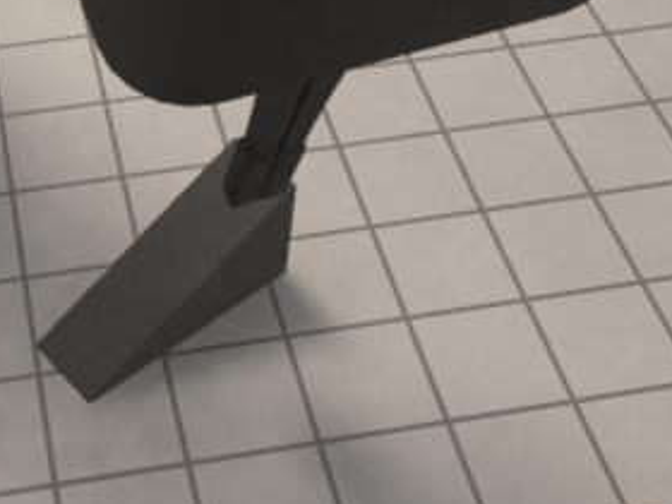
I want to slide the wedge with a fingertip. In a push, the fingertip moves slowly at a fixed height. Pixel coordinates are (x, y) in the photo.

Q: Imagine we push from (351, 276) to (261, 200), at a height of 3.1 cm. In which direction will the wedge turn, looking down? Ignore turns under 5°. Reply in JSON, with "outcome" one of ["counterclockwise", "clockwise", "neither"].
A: {"outcome": "counterclockwise"}
